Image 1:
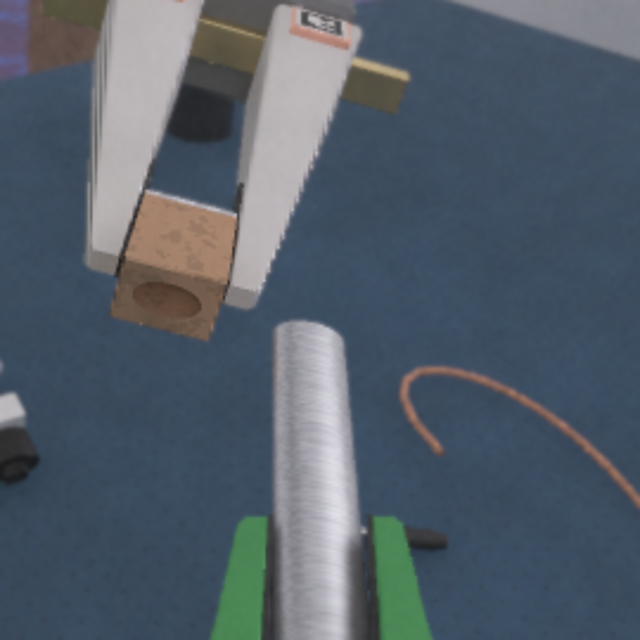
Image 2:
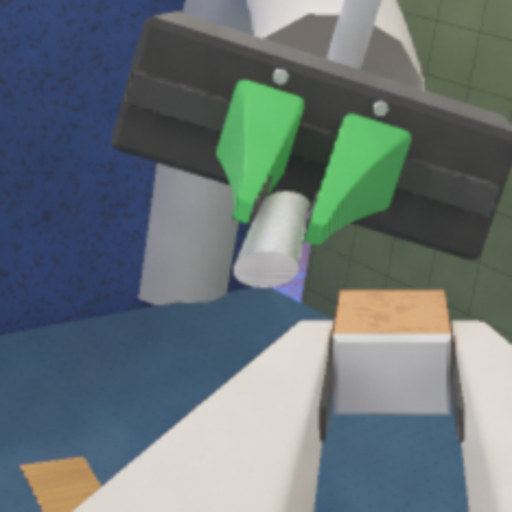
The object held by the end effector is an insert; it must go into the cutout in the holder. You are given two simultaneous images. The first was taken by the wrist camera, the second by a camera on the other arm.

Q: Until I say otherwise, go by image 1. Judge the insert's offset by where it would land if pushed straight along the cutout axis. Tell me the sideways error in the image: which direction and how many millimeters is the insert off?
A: Right, 24.8 mm
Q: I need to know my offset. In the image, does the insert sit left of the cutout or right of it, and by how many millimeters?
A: Right of it, 24.8 mm
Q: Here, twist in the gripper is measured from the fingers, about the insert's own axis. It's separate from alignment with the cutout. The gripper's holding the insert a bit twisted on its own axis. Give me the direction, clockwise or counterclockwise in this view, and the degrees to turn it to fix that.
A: Counterclockwise, 20°
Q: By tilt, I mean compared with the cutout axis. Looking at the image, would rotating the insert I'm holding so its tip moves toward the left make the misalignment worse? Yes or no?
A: Yes
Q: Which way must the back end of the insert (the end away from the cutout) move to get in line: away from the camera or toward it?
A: Toward it
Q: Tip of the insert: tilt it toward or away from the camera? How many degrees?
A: Away, 3°
